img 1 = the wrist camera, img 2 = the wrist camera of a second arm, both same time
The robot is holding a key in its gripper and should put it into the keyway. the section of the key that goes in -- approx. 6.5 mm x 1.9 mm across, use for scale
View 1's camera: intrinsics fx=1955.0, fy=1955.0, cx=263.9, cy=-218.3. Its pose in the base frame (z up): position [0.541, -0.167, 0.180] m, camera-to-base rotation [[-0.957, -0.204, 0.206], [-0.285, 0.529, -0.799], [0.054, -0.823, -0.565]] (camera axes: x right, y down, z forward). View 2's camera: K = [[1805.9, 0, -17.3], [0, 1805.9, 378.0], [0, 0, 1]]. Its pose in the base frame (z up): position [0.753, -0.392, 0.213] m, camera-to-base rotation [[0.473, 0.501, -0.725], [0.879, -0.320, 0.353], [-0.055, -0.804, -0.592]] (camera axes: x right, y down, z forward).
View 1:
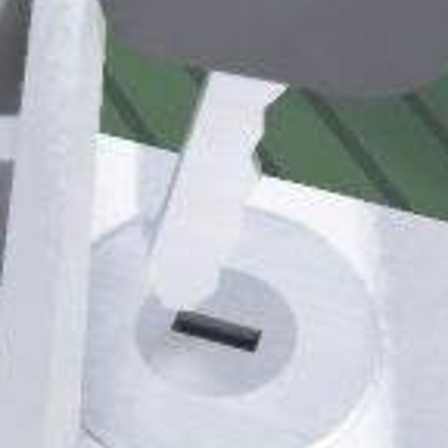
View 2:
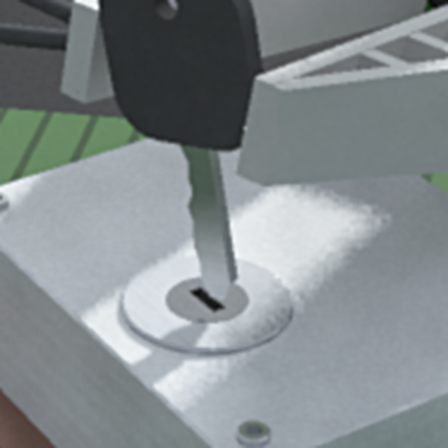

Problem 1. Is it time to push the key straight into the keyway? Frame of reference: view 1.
No. Tilt the key's top 12° left, pivoting on its bottom. Roll it 17° clockwise, as seen from its top. Move the key 0.31 cm right and 0.08 cm towards the camera. Then push it straight in.
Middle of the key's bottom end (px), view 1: (177, 299)
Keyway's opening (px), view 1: (216, 330)
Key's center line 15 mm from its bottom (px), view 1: (226, 161)
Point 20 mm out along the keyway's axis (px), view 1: (227, 142)
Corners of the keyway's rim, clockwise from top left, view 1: (179, 308), (263, 331), (254, 353), (169, 330)
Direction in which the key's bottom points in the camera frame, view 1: [-0.26, 0.80, 0.54]
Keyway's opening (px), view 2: (207, 299)
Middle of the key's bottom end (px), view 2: (220, 295)
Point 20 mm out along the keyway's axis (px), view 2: (209, 183)
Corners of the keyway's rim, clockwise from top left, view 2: (188, 291), (200, 286), (226, 308), (213, 312)
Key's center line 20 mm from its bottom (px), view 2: (199, 171)
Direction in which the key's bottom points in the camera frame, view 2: [0.21, 0.86, 0.46]
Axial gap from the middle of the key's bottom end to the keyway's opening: 0.25 cm
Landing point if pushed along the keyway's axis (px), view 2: (219, 309)
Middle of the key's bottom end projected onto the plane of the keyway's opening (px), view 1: (176, 321)
